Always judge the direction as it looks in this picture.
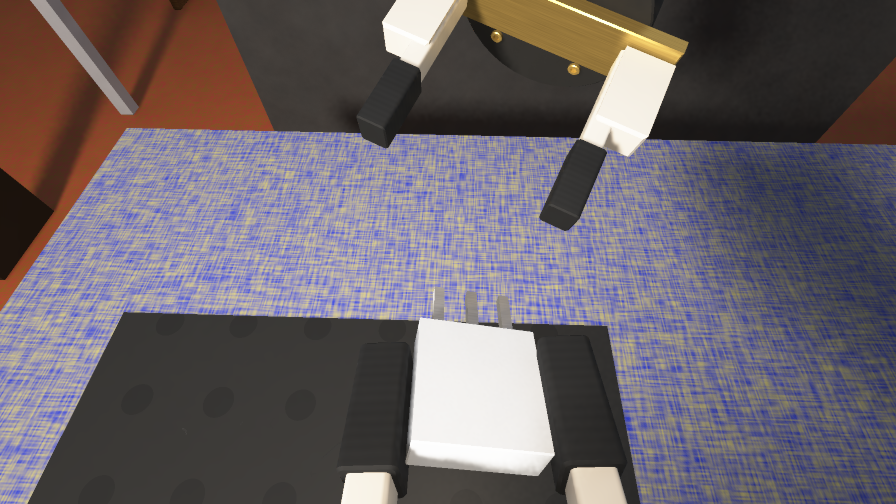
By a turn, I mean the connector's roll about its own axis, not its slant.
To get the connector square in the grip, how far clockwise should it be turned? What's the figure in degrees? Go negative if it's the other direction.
-15
